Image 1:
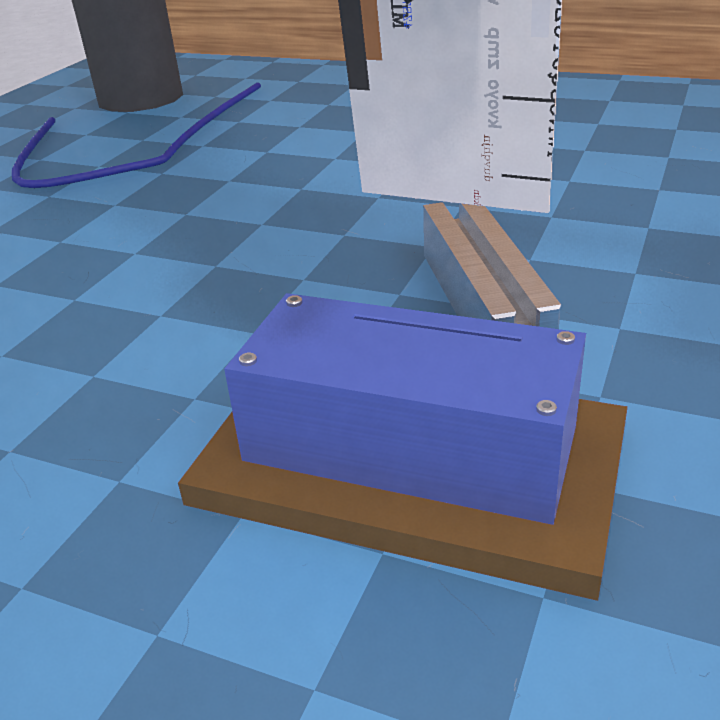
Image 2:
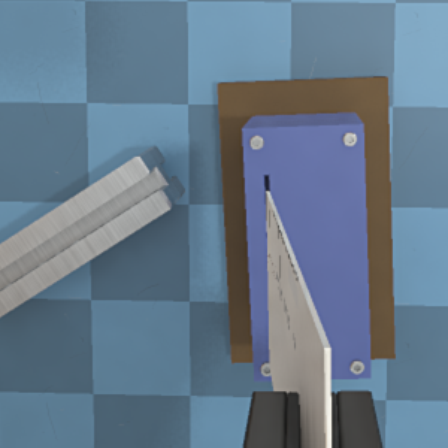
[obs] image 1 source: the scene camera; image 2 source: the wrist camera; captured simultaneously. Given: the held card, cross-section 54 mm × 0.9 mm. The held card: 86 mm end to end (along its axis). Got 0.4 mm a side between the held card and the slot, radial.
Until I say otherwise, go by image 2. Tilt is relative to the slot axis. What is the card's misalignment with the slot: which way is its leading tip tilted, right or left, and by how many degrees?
Left, 10 degrees

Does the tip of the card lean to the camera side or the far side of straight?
It leans to the far side, by 3°.

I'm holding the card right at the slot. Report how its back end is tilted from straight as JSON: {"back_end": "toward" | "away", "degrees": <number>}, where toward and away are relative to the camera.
{"back_end": "toward", "degrees": 3}

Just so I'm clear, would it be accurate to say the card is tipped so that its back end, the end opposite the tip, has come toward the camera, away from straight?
Yes

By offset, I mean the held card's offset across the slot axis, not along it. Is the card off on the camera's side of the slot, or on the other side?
the camera's side

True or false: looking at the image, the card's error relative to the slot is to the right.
True
